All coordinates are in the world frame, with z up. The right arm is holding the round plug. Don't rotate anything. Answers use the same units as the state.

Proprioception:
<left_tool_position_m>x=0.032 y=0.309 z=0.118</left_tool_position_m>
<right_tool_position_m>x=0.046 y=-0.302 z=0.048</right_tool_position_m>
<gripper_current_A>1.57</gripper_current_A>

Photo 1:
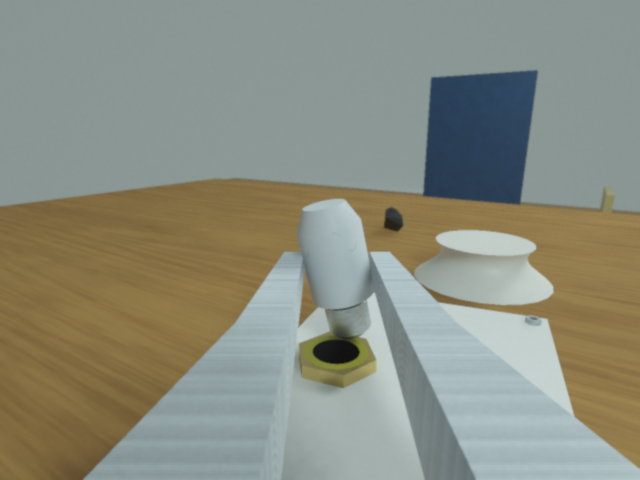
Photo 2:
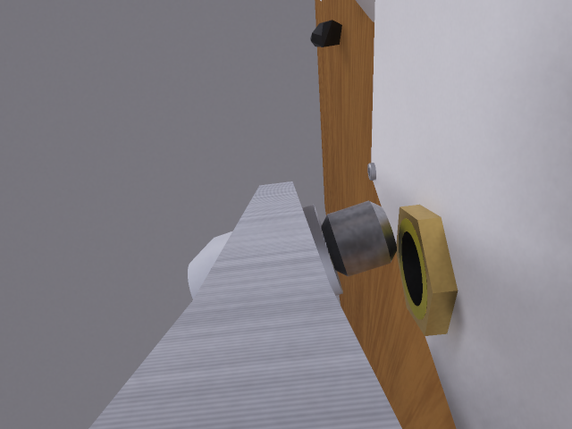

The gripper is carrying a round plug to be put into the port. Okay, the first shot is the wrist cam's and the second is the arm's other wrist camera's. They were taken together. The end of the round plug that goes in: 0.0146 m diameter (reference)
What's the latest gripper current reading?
1.57 A
